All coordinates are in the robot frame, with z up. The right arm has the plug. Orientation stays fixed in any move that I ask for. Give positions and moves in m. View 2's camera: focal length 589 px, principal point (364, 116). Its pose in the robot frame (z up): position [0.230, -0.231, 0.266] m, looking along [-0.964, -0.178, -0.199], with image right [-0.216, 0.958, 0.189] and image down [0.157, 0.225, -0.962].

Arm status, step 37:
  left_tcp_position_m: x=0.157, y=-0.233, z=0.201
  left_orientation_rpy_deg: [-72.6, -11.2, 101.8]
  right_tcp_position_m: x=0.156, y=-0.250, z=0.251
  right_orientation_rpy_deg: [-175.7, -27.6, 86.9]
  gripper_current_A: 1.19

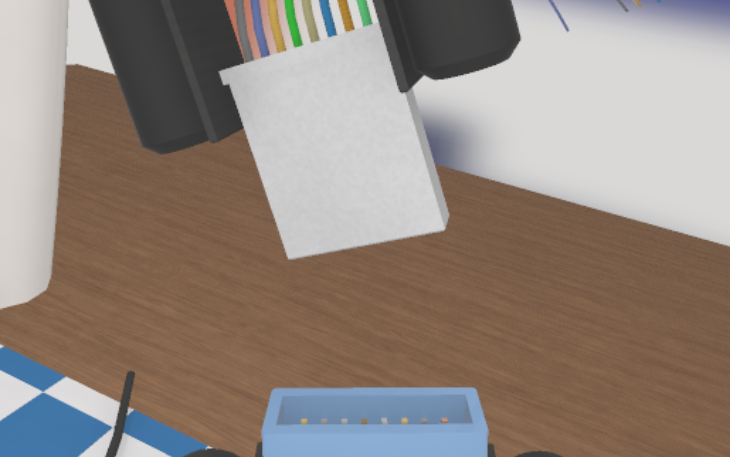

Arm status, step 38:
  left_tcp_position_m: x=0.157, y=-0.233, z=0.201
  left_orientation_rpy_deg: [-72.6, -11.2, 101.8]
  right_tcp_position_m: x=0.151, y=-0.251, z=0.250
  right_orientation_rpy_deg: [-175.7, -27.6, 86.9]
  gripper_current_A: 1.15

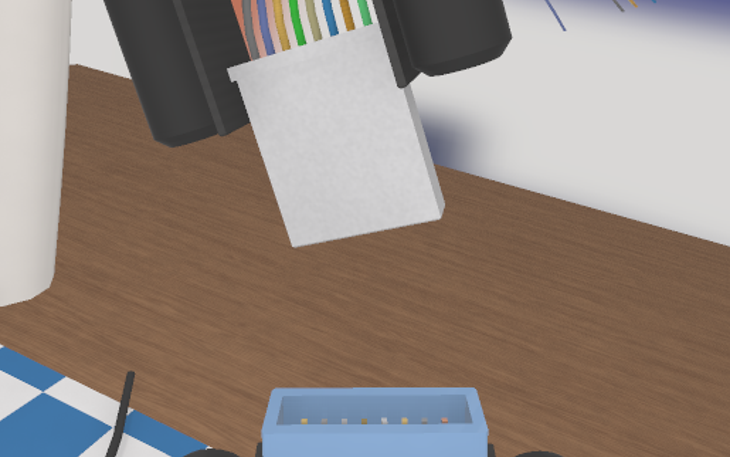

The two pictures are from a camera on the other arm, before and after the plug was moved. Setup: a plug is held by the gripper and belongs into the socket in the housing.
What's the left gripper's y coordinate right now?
-0.233
